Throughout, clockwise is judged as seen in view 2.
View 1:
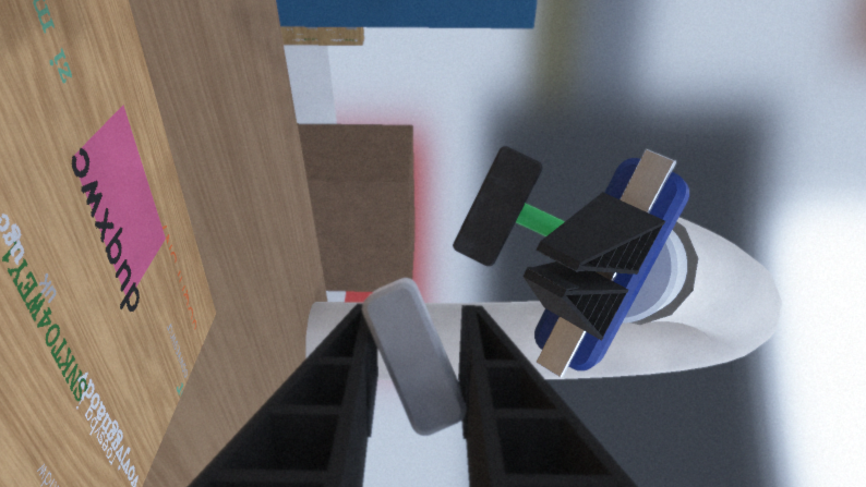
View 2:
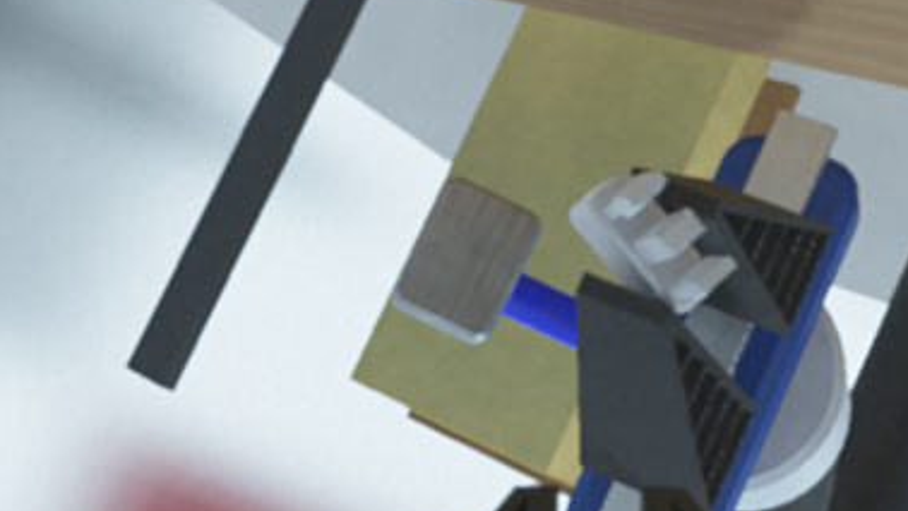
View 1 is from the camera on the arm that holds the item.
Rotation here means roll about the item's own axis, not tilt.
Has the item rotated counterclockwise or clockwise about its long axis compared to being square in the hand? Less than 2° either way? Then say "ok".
clockwise
